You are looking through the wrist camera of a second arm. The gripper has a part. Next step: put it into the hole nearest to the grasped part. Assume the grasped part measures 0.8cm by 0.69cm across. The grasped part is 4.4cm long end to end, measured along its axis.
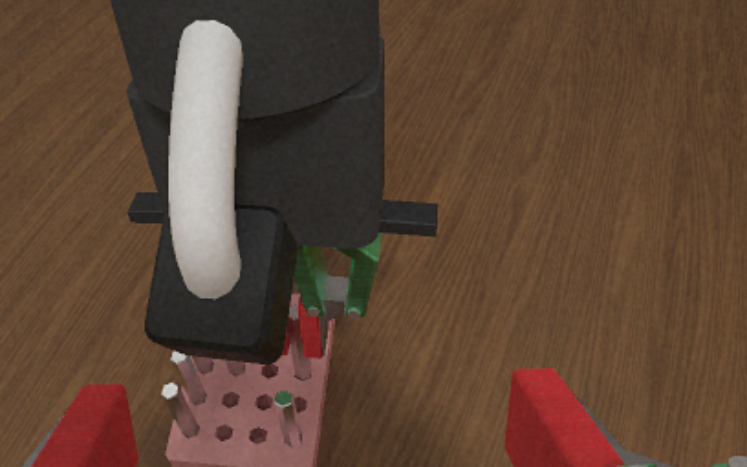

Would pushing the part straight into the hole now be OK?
Yes. It's lined up and straight, so guide it straight in.
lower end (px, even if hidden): [303, 372]
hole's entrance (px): [303, 372]
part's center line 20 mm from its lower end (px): [299, 347]
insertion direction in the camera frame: [0.08, 0.50, 0.86]
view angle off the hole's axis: 32°
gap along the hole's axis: 0 mm
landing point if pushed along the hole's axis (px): [303, 373]
